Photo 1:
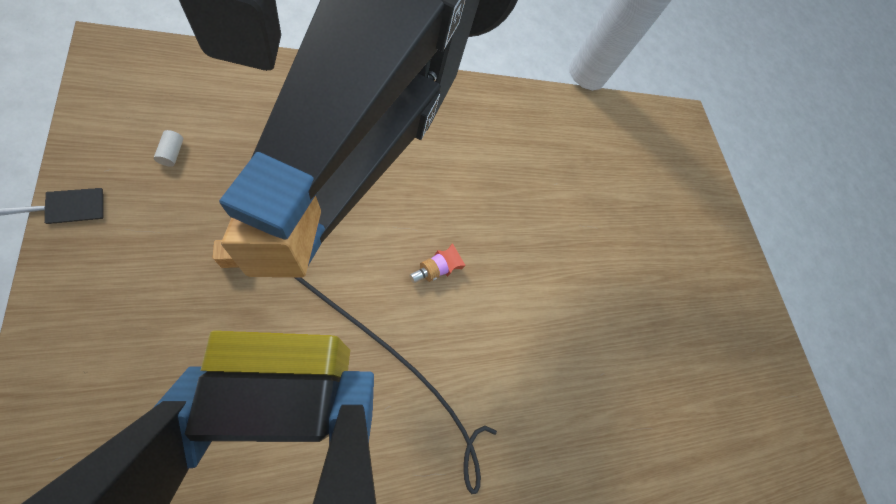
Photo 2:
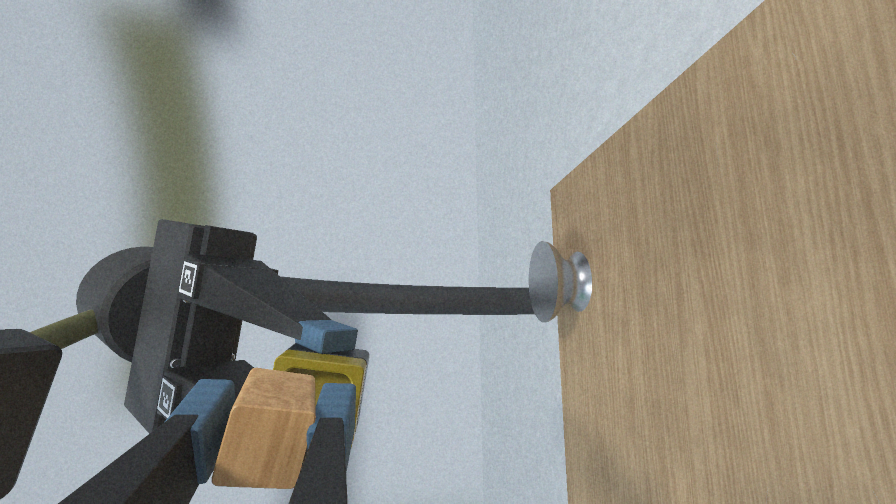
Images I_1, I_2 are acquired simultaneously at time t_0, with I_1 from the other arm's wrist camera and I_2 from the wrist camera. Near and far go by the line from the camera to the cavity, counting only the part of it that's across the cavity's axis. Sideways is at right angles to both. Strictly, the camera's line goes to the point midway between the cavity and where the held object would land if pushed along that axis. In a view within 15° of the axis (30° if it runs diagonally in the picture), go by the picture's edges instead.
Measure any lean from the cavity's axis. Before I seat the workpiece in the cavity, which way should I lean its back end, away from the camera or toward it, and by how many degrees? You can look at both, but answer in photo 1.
Toward the camera, by 13 degrees.
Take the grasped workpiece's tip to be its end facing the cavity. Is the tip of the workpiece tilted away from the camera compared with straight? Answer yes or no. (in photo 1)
no
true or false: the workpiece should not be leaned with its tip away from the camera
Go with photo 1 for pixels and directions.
false
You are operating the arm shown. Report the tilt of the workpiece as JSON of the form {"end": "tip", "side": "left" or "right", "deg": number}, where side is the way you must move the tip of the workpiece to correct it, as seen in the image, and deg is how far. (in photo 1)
{"end": "tip", "side": "right", "deg": 4}
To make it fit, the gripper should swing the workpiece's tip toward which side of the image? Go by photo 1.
Right
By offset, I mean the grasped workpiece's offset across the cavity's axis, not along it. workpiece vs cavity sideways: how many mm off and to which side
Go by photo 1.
10.1 mm, left
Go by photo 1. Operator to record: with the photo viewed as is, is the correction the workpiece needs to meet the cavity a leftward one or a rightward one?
Rightward
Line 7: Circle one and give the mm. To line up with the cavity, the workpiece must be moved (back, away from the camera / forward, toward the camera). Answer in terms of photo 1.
Back, away from the camera, 4.2 mm
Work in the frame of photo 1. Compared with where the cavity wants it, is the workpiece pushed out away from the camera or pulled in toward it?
Pulled in
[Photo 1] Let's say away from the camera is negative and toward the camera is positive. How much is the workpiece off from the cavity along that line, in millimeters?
+4.2 mm
